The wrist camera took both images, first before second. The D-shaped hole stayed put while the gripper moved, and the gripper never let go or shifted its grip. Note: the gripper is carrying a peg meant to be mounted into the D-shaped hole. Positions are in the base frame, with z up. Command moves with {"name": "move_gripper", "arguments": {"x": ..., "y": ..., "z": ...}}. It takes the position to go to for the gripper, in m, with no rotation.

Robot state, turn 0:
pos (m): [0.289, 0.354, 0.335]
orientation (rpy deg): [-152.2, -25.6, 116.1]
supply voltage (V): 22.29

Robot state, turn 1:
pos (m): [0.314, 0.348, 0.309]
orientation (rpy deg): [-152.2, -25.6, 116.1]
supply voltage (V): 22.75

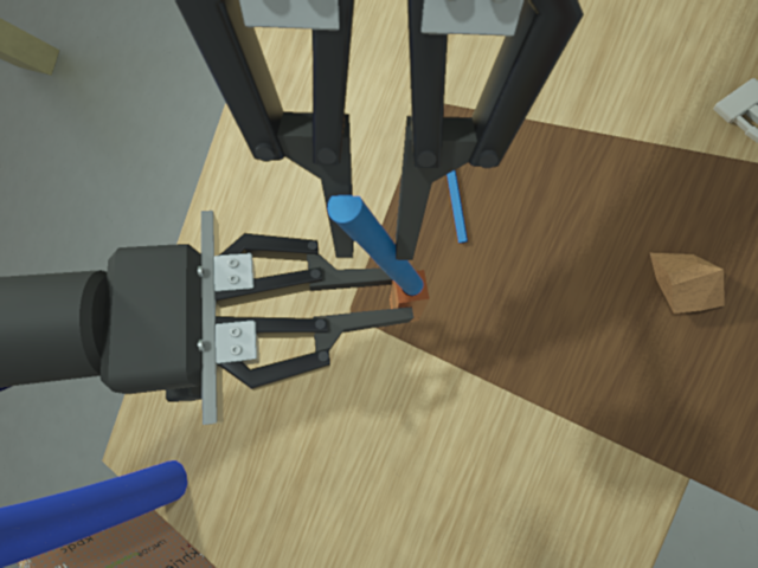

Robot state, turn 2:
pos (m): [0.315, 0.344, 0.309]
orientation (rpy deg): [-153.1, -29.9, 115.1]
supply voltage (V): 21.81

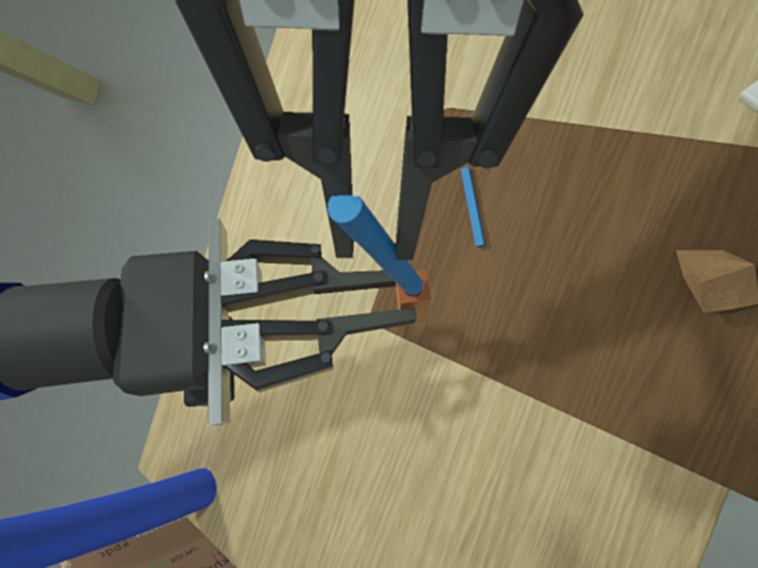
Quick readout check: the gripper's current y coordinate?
0.344 m
